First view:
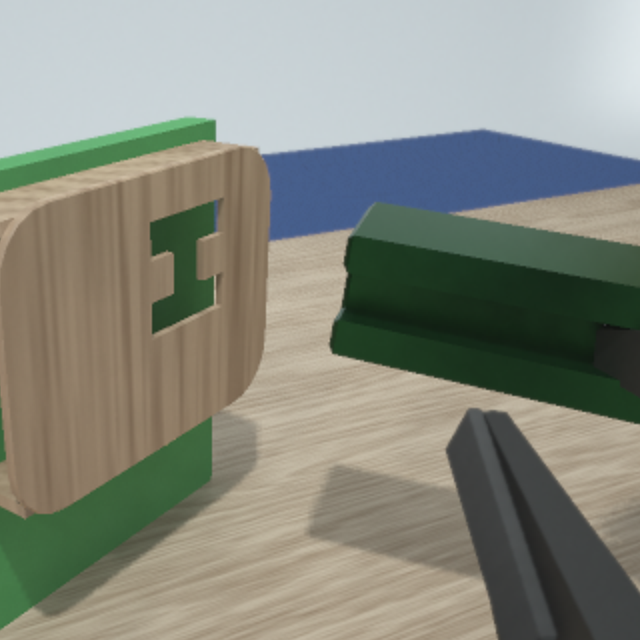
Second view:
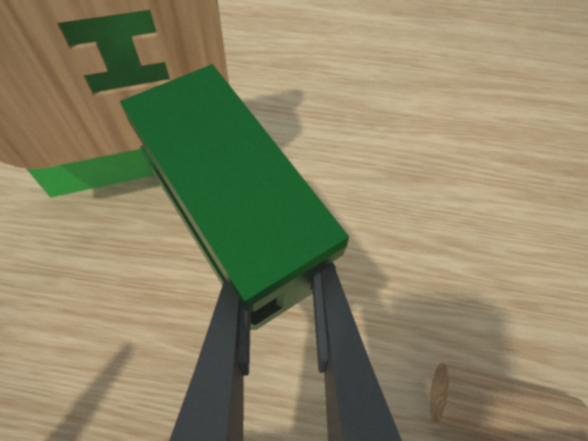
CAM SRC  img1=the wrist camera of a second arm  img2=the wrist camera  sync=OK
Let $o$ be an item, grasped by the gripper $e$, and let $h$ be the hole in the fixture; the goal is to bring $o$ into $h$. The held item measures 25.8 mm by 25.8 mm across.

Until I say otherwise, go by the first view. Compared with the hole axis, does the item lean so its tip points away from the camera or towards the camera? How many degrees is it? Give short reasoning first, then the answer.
If it were straight, the item would be seen about 65° from end-on
It's seen about 83° from end-on
Its back end leans 83 - 65 = 18° away from the camera, so its tip points towards the camera
Answer: 18° towards
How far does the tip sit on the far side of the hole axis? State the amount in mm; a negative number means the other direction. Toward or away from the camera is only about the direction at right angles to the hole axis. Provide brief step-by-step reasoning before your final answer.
The first view: tip at [349, 274], hole at [188, 267]
The second view: tip at [175, 113], hole at [119, 55]
Let g be the gap along the axis, d the offset away from the first view's camera, and s the offset downward in the first view
s ≈ -5.9 mm
In the first view it looks 33.5 mm out along the axis: 0.82 g + 0.57 d + 0.01 s = 33.5
In the second view it looks 12.8 mm across the axis (right is positive): 0.99 d - 0.16 s = 12.8
Solving: g = 32.6 mm, d = 12.0 mm
Answer: 12.0
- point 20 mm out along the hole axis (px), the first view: [264, 284]
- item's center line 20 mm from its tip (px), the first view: [447, 294]
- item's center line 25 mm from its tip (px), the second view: [219, 176]
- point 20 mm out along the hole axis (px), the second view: [125, 96]
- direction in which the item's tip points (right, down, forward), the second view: [-0.56, -0.75, 0.35]
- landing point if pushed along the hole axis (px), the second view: [160, 46]
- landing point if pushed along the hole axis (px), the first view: [223, 248]
